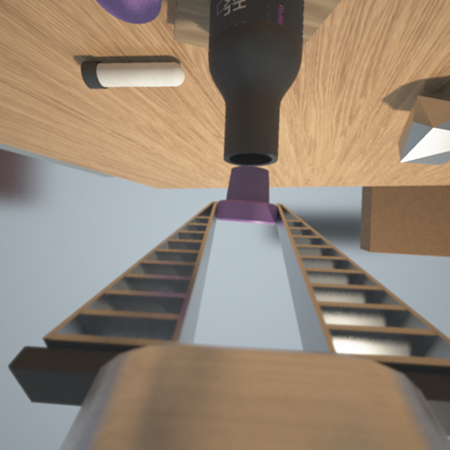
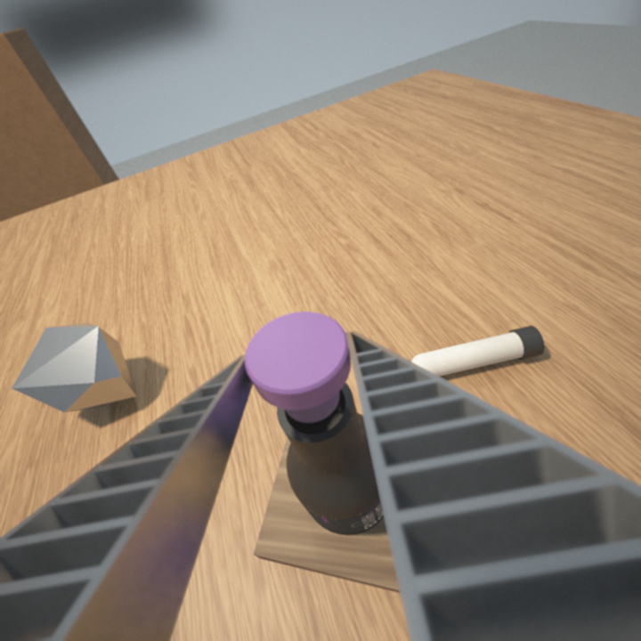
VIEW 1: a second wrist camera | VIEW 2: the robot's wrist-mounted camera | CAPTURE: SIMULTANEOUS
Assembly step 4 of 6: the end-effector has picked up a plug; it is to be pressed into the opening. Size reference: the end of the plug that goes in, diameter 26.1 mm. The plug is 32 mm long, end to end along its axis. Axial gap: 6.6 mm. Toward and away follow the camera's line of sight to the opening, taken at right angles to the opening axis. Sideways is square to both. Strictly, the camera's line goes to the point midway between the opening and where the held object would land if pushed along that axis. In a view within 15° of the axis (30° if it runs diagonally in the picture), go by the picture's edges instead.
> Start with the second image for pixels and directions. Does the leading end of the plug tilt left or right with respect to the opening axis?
left

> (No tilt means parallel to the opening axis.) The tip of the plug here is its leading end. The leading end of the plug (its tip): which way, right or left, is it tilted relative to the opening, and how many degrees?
Left, 3°
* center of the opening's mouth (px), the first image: (250, 159)
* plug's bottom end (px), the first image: (250, 170)
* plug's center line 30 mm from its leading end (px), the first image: (245, 219)
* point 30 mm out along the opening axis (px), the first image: (248, 208)
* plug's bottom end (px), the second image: (311, 396)
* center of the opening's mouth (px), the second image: (314, 404)
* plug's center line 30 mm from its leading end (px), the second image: (296, 350)
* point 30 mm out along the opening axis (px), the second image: (297, 363)
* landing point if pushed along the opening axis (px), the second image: (314, 404)
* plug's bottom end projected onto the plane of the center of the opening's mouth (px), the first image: (250, 159)
